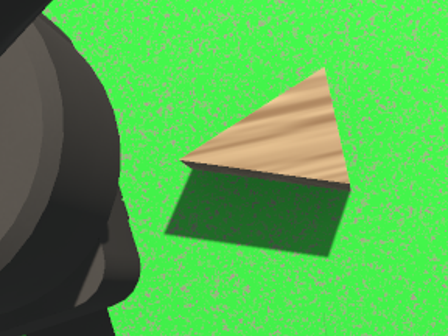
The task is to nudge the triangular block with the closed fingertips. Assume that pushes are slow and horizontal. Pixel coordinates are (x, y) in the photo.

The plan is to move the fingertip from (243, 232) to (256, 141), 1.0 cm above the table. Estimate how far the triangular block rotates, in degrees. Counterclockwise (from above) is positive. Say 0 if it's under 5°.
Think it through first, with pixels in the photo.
In the photo, it goes mostly up.
The center of mass is at (287, 142).
The push's line passes left of the center of mass.
Pushing up, left of the center of mass, turns it clockwise.
Answer: -45
